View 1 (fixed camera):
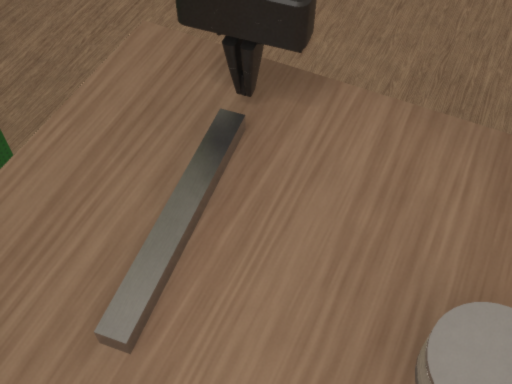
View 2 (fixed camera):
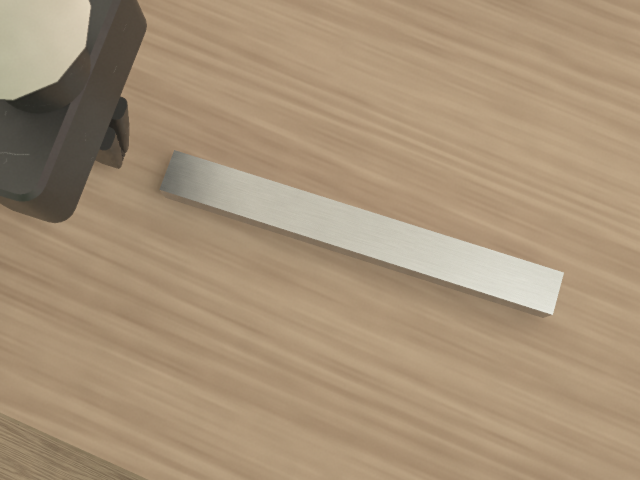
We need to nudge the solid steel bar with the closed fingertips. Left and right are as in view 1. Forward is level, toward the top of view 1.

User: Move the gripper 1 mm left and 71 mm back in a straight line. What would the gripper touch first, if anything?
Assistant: The solid steel bar
